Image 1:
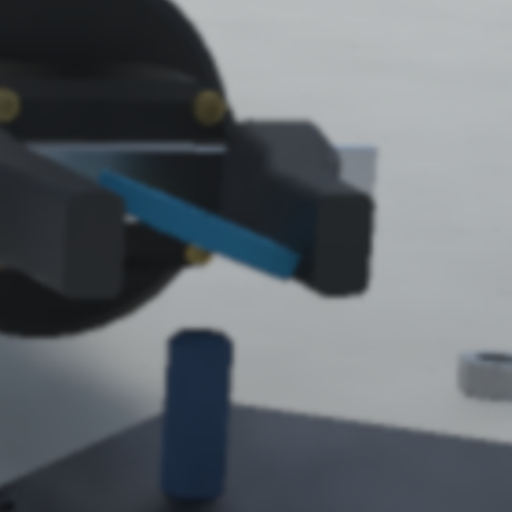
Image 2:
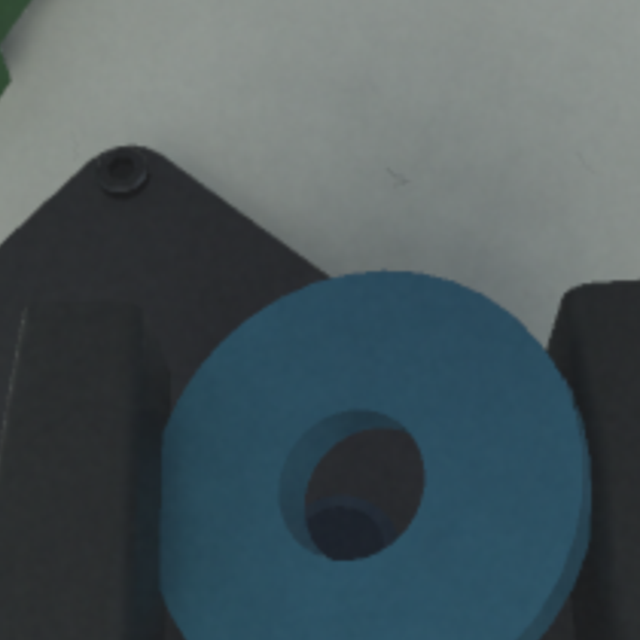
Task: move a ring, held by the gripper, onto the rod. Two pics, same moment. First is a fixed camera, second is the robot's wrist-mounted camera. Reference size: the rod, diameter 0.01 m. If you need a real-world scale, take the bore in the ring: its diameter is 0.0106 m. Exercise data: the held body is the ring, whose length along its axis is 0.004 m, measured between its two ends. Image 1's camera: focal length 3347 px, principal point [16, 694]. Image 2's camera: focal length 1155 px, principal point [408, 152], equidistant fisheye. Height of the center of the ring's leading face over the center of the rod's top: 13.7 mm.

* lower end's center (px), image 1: [189, 239]
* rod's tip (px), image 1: [201, 332]
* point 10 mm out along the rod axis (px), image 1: [205, 265]
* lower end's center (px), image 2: [373, 499]
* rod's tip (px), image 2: [339, 548]
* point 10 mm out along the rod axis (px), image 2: [335, 515]
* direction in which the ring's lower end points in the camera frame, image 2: [0.34, 0.50, 0.80]
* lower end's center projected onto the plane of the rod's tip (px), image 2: [373, 547]
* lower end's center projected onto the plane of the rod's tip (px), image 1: [183, 332]
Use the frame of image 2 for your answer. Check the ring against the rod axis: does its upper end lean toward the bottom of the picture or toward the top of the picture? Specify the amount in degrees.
2° down
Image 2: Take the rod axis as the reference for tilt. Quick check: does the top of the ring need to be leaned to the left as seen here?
No.
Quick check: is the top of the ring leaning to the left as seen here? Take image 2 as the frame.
Yes.
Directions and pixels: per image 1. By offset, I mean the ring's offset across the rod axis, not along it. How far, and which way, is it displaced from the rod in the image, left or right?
2.6 mm left
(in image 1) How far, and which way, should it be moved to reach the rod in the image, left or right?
2.6 mm right
